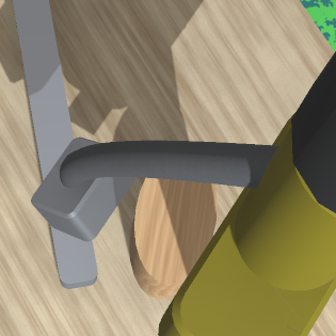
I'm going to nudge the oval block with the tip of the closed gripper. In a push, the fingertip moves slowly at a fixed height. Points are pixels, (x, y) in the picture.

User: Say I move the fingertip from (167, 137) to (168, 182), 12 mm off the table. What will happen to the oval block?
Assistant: It slides along with almost no turn.
